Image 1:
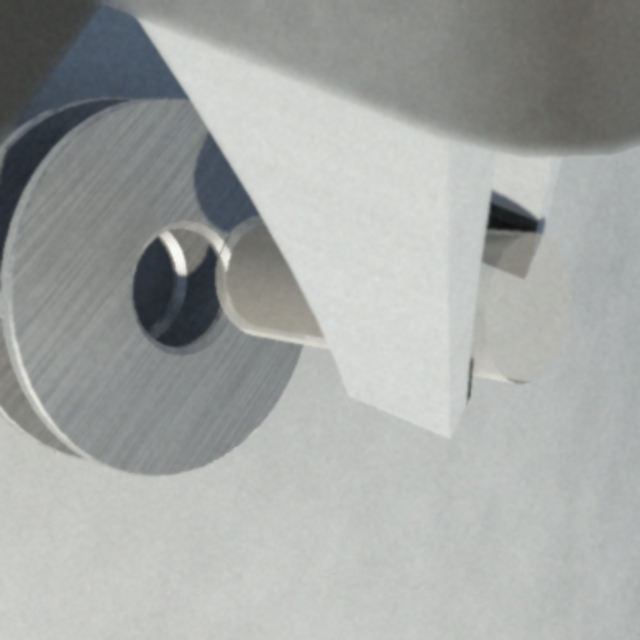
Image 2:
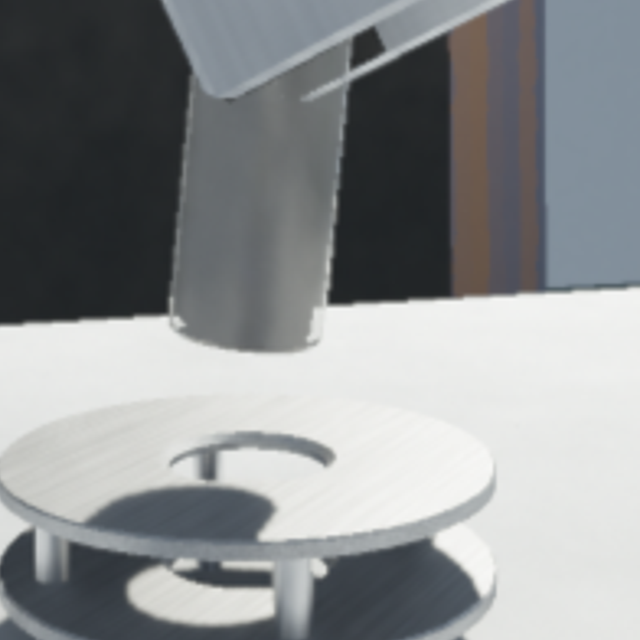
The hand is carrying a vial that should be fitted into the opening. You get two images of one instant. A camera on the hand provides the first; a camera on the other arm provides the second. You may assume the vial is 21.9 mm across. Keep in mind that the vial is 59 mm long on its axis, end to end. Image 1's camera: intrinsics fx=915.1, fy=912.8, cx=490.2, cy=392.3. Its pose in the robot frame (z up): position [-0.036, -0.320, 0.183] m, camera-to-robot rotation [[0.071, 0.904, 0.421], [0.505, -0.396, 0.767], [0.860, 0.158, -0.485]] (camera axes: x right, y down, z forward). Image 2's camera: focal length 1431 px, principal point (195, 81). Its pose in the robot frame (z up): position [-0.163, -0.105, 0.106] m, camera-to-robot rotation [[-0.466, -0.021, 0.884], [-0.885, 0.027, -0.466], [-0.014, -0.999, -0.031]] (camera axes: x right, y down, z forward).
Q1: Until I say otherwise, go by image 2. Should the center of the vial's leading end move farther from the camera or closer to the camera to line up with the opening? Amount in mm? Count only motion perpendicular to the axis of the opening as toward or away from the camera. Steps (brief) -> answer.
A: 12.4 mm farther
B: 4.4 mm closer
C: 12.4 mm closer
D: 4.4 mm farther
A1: Image 2: tip at (244, 338), opening at (247, 456)
Image 1: tip at (262, 275), opening at (187, 289)
Let g be the gap along the axis, d the offset away from image 2's camera, and s the offset to the right in image 2
s ≈ -0.2 mm
In image 2 it looks 16.1 mm out along the axis: 0.96 g + 0.28 d = 16.1
In image 1 it looks -4.4 mm across the axis (down is positive): 1.0 d - 0.09 s = -4.4
Solving: g = 18.1 mm, d = -4.4 mm
So: D

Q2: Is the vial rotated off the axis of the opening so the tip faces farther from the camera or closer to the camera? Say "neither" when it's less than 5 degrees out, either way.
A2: neither
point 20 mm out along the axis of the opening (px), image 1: (264, 300)
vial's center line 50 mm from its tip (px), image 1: (480, 303)
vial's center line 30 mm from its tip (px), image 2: (264, 127)
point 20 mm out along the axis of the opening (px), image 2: (245, 318)
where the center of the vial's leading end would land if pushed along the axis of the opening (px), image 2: (246, 465)
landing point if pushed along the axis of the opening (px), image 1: (192, 266)

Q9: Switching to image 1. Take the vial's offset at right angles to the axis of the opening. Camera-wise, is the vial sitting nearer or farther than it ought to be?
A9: farther

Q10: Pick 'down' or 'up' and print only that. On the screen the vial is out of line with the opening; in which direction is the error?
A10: up

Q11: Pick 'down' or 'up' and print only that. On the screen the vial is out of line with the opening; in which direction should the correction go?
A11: down
